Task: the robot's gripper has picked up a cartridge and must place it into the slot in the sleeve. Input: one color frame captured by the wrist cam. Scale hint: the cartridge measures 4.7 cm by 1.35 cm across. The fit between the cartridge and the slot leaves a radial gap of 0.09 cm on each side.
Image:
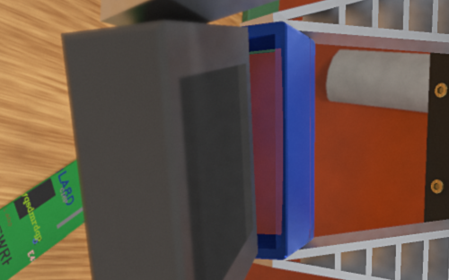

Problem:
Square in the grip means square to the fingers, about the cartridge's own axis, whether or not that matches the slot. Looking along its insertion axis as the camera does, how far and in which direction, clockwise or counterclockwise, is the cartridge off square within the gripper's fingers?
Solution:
It's 2.1° counterclockwise off square in the fingers.

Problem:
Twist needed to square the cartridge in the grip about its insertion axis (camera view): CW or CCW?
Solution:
CW

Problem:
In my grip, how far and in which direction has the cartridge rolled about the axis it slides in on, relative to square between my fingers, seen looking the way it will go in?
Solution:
2.1° counterclockwise

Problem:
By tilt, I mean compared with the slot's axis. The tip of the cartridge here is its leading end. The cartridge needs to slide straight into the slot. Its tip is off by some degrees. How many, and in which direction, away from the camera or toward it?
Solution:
7.3 degrees, away from the camera.

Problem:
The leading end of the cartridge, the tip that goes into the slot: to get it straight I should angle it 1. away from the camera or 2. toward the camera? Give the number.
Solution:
2

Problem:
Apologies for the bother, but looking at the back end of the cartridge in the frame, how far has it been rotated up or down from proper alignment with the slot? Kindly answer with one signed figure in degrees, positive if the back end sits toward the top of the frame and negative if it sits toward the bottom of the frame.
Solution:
-8.5°

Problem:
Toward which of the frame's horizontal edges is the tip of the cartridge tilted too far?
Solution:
Toward the top edge
